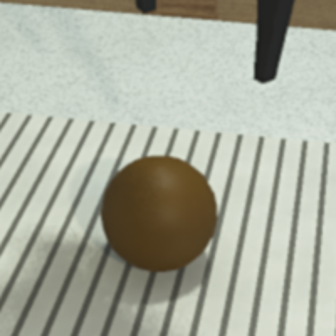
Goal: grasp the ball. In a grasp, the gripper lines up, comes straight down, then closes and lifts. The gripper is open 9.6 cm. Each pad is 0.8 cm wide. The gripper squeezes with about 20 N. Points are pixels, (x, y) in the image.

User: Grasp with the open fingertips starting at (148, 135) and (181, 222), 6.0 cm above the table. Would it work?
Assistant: No.
